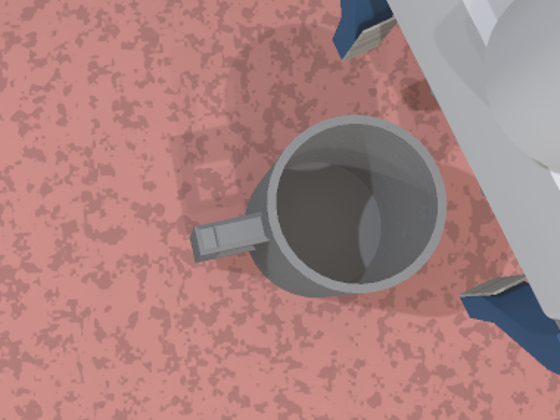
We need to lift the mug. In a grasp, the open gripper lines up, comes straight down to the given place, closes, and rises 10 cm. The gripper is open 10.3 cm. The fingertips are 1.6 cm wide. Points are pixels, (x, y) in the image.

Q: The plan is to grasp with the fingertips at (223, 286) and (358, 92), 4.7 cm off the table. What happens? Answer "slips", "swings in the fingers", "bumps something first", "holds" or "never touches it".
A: holds
